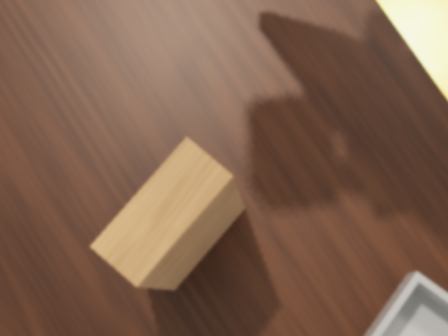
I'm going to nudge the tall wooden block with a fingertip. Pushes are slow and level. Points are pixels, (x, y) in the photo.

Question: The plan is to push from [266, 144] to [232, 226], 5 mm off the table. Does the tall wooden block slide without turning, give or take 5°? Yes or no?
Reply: No

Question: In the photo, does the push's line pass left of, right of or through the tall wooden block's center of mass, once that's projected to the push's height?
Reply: Right of it
